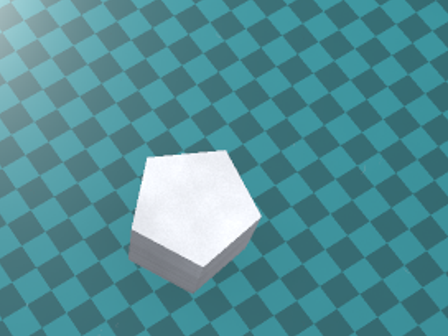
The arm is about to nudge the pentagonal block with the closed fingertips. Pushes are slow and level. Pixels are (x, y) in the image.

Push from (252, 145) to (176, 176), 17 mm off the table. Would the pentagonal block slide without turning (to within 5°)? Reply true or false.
false
